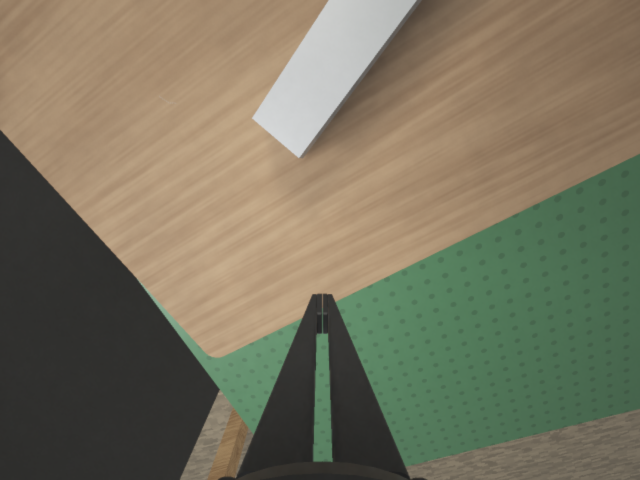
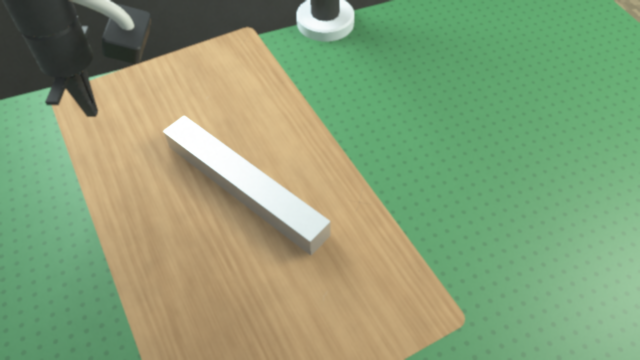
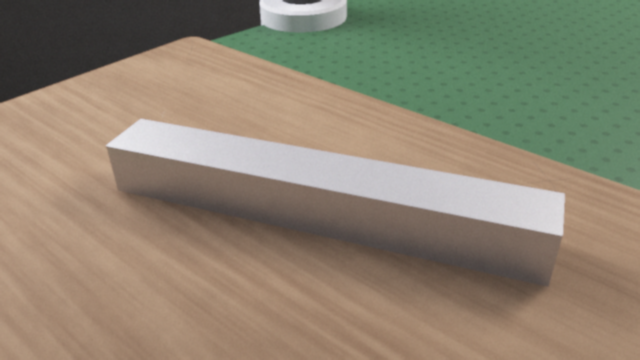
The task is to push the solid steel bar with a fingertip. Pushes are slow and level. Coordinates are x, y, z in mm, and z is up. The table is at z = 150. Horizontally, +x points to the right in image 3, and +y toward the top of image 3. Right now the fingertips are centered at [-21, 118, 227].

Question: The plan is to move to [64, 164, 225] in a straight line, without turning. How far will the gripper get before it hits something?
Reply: All the way
